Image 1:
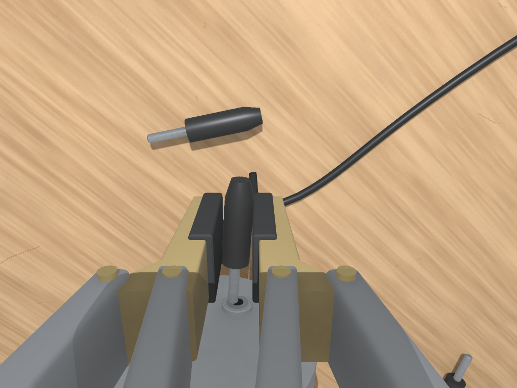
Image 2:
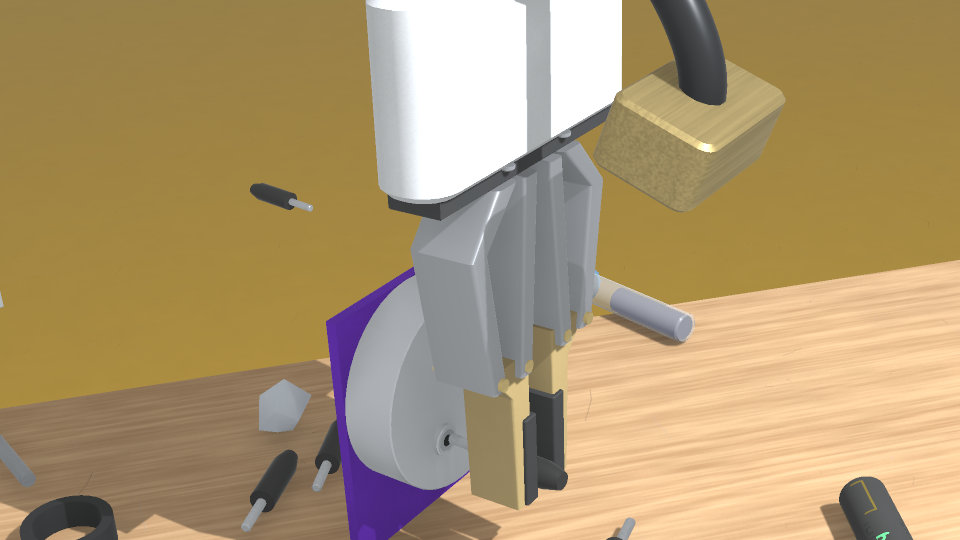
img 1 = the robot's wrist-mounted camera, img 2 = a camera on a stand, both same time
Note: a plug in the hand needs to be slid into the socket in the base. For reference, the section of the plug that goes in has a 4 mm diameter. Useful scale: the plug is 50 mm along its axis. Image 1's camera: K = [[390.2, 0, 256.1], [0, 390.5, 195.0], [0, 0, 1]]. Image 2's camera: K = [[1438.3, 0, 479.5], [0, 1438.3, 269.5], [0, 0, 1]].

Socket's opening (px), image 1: (237, 301)
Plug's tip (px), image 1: (232, 301)
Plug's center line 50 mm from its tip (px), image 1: (240, 180)
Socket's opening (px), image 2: (447, 440)
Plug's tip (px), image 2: (450, 437)
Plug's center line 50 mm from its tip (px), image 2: (561, 480)
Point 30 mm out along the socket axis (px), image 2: (514, 464)
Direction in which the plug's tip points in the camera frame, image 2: [-0.79, -0.24, 0.57]
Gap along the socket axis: 0.2 mm
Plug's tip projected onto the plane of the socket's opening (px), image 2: (450, 437)
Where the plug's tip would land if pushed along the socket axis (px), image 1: (232, 302)

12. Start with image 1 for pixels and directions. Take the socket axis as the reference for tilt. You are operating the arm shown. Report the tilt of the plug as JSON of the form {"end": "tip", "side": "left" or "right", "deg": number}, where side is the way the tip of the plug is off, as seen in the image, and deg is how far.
{"end": "tip", "side": "left", "deg": 2}

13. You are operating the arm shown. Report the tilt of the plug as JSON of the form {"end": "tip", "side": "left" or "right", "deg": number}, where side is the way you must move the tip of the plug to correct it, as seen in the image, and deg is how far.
{"end": "tip", "side": "right", "deg": 2}

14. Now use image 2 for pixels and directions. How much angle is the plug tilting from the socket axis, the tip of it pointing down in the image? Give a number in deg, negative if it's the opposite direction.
-1

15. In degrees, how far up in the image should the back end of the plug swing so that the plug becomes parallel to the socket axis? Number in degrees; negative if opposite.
+1
